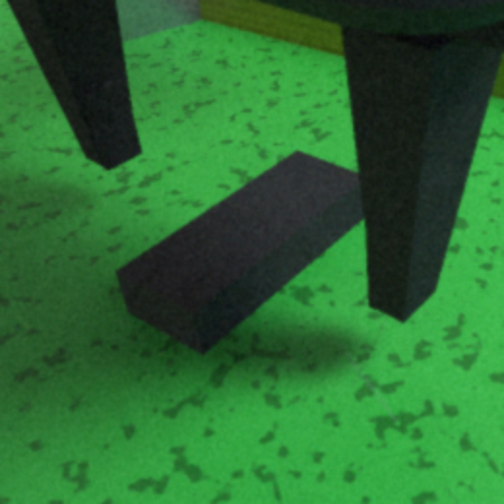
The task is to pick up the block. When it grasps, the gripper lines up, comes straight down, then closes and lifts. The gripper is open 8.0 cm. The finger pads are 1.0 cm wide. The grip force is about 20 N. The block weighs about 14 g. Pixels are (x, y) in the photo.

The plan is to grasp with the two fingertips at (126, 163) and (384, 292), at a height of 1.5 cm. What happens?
The fingers miss it, and close on air.
